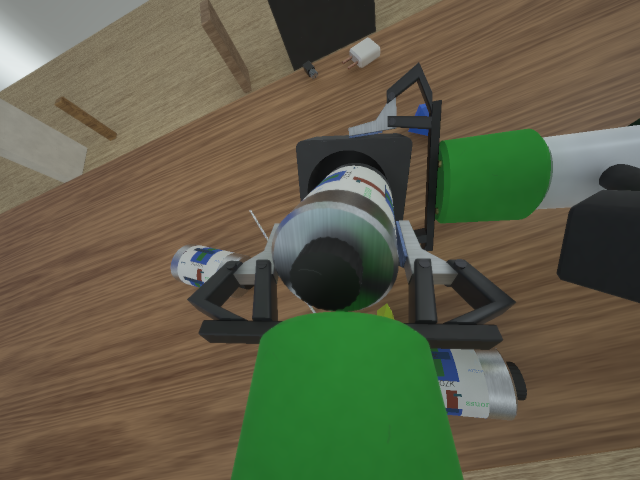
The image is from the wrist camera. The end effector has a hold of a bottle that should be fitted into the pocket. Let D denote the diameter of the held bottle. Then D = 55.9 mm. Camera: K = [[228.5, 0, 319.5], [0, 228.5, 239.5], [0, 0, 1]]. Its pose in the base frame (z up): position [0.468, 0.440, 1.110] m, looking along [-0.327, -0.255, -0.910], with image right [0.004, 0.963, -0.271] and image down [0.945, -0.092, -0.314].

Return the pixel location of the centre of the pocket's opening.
[346, 193]
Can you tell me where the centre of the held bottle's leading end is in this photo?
[354, 199]
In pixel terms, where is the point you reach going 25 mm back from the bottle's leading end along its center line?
[351, 209]
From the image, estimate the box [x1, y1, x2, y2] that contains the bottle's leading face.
[323, 165, 389, 229]
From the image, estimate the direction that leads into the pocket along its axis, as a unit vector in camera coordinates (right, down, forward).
[0.19, -0.45, 0.87]
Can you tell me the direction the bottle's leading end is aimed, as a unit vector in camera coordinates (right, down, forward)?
[0.24, -0.45, 0.86]
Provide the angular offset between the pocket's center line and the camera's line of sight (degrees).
16
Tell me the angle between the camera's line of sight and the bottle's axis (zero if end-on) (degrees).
18
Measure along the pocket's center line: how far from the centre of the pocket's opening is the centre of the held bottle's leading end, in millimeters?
Can't tell exactly from this far: about 0 to 11 mm. A closer look would help.
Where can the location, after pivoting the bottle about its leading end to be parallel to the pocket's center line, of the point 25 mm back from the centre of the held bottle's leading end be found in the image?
[353, 209]
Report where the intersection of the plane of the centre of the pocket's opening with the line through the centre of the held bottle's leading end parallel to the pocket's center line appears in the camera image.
[355, 198]
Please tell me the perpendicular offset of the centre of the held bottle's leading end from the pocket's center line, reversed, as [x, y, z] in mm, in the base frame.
[-3.9, -6.0, 3.9]
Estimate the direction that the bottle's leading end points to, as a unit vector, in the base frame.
[-0.70, 0.06, -0.71]
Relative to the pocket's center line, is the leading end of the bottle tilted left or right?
Right
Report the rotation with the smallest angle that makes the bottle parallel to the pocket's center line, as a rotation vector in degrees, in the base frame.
[-2, 0, 2]
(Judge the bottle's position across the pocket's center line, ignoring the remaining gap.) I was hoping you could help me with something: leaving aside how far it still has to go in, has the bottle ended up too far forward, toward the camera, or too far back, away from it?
back
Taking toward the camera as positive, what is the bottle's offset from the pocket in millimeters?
-2.9 mm
